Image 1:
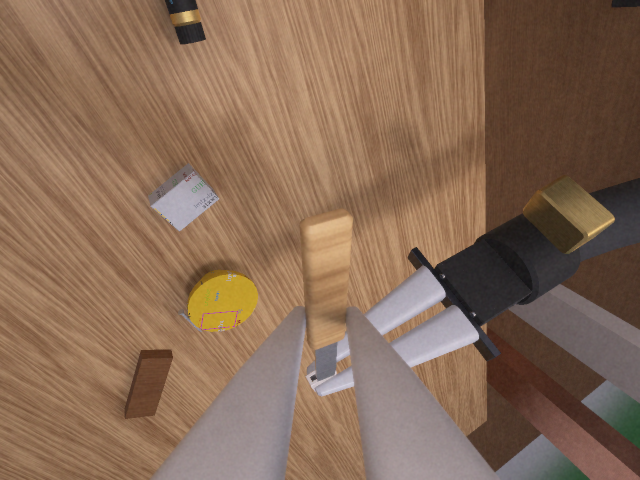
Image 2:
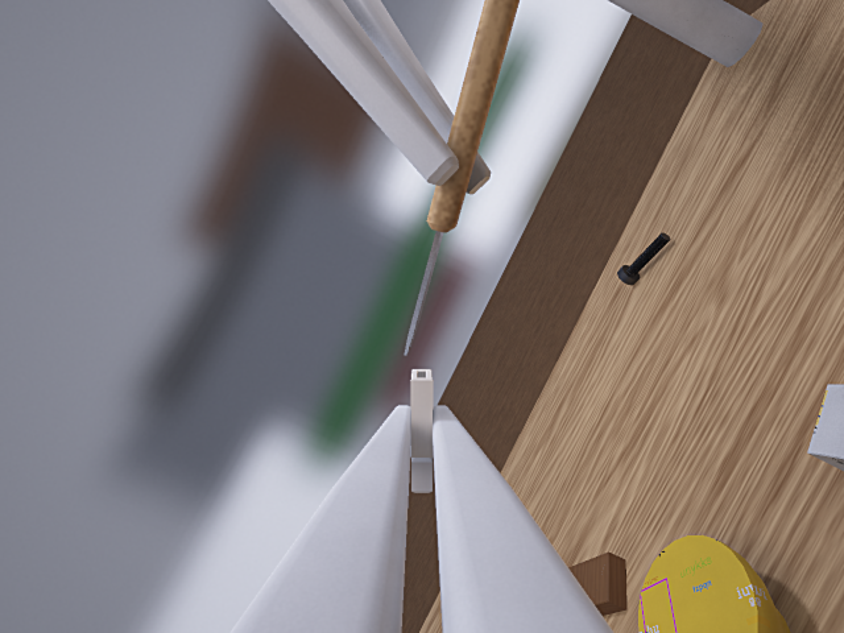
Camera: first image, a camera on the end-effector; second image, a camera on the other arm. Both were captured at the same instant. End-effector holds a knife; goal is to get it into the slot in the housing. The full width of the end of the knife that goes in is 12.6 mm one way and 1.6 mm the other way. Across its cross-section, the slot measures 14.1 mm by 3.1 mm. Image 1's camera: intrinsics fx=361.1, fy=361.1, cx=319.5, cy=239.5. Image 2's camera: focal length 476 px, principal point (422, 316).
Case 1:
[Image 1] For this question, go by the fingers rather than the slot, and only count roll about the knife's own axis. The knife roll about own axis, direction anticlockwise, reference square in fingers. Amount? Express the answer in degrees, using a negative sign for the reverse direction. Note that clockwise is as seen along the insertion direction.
23.4
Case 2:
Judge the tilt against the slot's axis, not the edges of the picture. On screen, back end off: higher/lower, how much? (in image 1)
Higher, 18.7°
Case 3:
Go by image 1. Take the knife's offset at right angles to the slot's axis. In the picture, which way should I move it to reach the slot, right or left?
left
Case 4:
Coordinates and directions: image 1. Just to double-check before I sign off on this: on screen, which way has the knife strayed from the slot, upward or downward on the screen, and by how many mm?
Downward, 3.6 mm
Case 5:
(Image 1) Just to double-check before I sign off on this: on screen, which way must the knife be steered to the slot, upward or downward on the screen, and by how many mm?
Upward, 3.6 mm
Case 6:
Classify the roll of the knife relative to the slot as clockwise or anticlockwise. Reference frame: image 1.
Clockwise
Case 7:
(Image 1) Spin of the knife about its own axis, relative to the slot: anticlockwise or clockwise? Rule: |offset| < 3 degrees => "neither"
Clockwise
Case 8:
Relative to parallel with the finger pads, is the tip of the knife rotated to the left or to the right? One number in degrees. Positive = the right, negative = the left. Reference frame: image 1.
0.0
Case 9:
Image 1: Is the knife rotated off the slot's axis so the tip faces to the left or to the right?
Left
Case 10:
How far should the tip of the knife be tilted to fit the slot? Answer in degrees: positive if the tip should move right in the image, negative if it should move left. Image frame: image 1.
+2.8°
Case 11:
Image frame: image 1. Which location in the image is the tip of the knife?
(325, 377)
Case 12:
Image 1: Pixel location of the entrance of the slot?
(320, 373)
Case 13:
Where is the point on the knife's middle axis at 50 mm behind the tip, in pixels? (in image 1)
(326, 332)
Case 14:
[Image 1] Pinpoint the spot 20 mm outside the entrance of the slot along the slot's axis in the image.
(318, 368)
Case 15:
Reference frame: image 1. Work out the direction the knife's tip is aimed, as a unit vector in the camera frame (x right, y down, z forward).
[0.01, 0.72, 0.69]
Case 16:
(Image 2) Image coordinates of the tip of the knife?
(407, 350)
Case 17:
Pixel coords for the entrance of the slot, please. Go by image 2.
(422, 373)
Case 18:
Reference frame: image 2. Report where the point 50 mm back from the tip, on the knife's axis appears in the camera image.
(446, 210)
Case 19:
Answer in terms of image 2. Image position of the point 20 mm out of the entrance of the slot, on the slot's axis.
(422, 317)
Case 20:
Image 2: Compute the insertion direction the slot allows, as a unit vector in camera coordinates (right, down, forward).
[0.00, 1.00, 0.07]
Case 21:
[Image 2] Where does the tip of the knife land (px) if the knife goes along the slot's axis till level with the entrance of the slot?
(407, 374)
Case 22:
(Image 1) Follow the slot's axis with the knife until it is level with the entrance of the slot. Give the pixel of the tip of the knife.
(326, 379)
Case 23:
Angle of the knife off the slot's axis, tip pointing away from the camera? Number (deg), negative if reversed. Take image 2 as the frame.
12.2
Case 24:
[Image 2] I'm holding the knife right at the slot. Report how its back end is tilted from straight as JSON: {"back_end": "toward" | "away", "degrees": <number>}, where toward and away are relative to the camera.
{"back_end": "toward", "degrees": 12.2}
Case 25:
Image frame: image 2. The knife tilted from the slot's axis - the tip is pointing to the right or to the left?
Left
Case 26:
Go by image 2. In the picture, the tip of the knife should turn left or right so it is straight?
right
